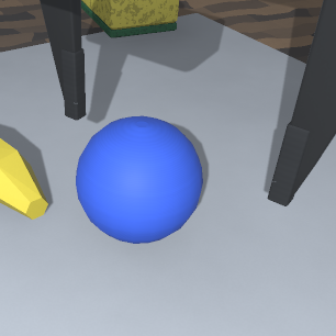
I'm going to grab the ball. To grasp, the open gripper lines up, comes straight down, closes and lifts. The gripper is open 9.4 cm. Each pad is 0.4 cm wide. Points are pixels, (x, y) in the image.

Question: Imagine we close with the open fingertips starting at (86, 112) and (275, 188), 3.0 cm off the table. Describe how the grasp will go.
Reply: It slips out as the fingers close.
